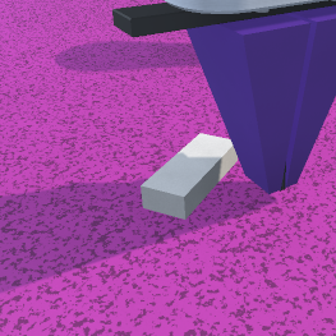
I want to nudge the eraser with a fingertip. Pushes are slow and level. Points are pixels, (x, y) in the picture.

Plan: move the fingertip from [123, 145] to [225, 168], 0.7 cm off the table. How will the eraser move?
It slides, and turns clockwise by about 35° (seen from above).
